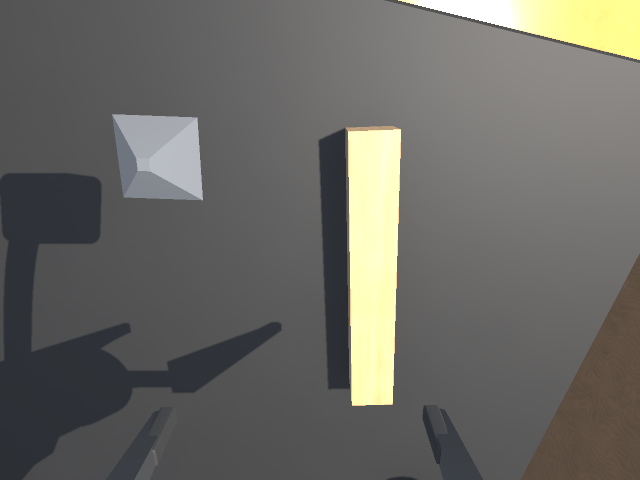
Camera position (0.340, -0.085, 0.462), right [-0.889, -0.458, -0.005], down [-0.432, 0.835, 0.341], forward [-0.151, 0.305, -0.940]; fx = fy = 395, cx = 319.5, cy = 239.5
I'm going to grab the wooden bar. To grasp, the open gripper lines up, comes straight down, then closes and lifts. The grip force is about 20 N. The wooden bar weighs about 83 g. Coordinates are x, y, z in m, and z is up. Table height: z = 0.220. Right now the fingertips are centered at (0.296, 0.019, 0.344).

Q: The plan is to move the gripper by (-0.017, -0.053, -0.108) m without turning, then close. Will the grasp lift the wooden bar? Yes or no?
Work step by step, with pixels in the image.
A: Open fingertips: (295, 226) and (450, 225)
Their height above the table: 0.016 m
Way in: clear.
The fingers overlap it by 0.012 m from their tips.
Width at the pads: 0.027 m
Once gripped, the pads press on it head-on.
Weight: about 83 g
Center of mass: (370, 275), 0.034 m horizontally from the middle of where it's gripped
The pads can hold that.
Answer: Yes

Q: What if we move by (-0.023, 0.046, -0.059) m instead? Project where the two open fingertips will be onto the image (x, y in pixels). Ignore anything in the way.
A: (222, 405) and (387, 404)

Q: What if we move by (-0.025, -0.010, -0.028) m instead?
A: (258, 371) and (467, 369)
